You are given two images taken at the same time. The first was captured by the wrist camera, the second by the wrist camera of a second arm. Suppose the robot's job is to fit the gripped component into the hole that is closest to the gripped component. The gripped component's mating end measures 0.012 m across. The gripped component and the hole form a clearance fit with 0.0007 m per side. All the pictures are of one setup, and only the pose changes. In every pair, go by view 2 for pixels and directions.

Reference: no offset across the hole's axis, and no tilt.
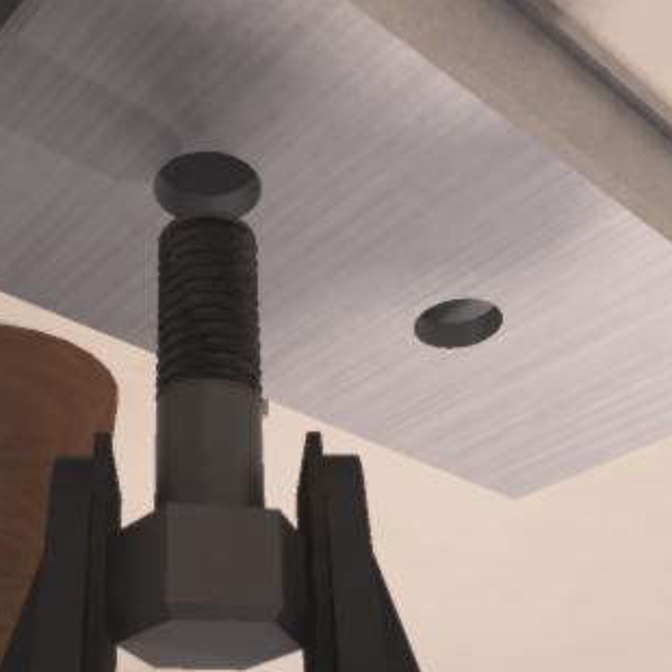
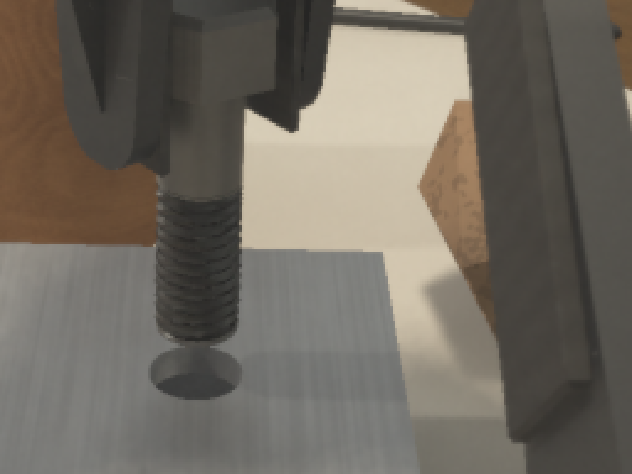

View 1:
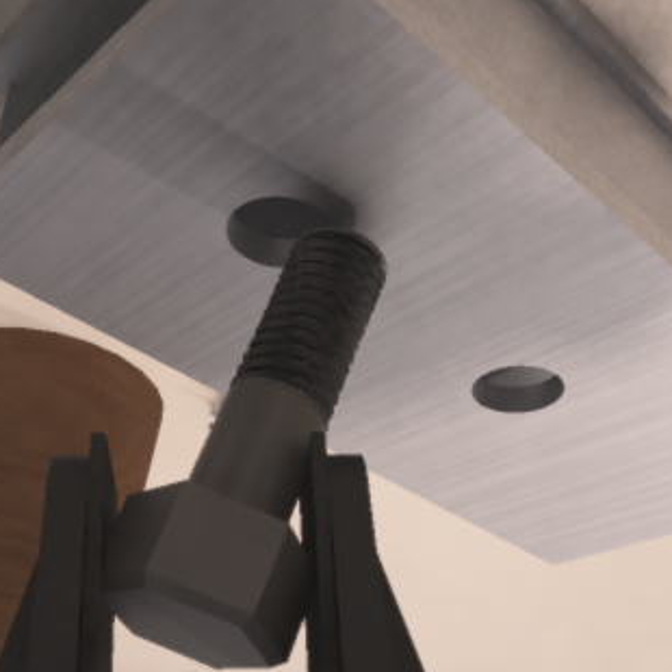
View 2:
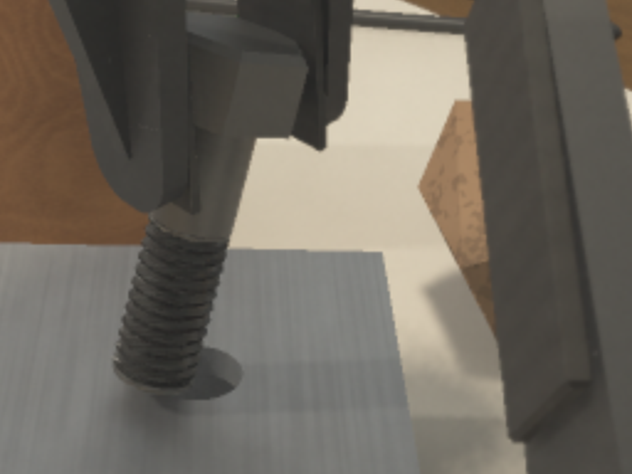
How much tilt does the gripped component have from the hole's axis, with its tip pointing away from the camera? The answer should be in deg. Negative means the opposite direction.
-9.4
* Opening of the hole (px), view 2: (195,372)

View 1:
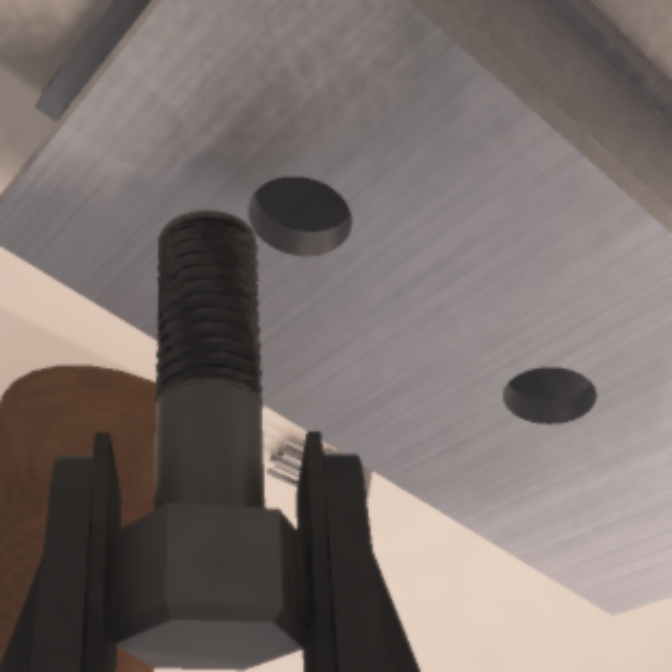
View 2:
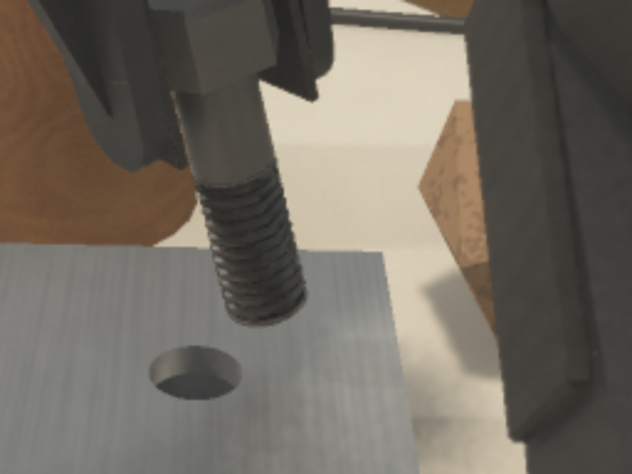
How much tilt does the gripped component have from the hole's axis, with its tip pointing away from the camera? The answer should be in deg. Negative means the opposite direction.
0.9
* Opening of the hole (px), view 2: (195,372)
